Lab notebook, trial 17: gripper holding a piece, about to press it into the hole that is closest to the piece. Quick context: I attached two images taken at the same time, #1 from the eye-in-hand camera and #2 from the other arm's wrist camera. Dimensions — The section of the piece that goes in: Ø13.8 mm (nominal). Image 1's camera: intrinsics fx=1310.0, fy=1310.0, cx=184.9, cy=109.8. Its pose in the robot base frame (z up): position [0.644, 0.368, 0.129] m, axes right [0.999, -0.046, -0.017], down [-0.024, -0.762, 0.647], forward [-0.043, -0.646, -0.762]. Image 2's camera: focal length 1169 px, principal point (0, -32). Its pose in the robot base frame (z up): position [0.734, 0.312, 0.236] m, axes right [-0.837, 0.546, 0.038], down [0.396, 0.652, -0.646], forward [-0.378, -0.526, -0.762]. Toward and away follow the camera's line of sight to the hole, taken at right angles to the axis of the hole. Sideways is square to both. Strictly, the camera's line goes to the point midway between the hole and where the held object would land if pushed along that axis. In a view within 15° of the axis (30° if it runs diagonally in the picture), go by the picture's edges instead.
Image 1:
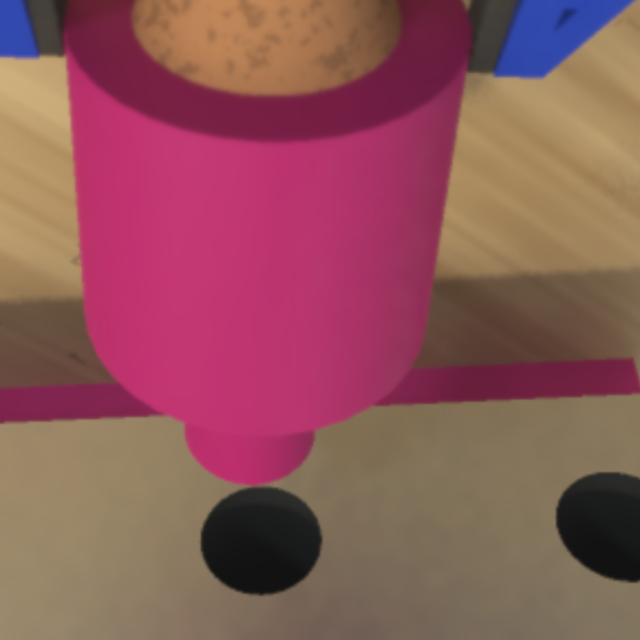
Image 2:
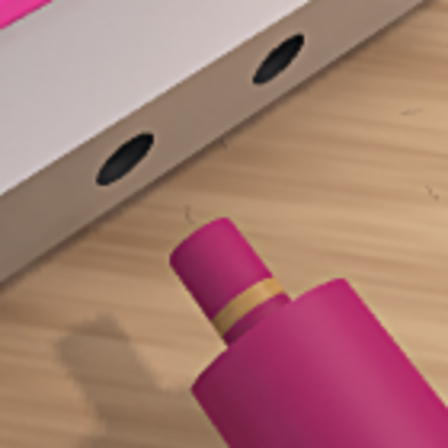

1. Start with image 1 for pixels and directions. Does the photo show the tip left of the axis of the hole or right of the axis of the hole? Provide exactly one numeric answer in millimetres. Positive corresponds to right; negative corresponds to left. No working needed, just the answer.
0.0
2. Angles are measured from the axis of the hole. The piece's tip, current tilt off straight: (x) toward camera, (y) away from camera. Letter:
x
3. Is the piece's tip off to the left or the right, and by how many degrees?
The left, 5.5°
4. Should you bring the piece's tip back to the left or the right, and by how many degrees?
The right, 5.5°
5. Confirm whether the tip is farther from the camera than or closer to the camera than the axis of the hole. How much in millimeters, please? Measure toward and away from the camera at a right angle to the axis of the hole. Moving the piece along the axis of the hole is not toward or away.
Closer, 0.1 mm
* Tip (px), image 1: (249, 433)
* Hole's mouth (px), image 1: (260, 538)
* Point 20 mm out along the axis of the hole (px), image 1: (249, 435)
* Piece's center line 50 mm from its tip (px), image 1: (265, 45)
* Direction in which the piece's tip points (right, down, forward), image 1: [0.00, 0.79, 0.61]
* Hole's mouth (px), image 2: (125, 159)
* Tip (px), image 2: (198, 240)
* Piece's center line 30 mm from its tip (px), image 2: (305, 386)
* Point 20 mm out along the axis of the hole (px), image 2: (196, 238)
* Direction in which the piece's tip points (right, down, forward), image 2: [-0.51, -0.70, 0.51]
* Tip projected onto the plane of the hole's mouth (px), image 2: (125, 158)
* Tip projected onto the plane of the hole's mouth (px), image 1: (260, 539)
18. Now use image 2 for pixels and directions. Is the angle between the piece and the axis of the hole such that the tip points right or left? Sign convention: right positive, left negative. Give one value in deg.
5.9
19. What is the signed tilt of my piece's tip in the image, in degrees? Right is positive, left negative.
5.9°
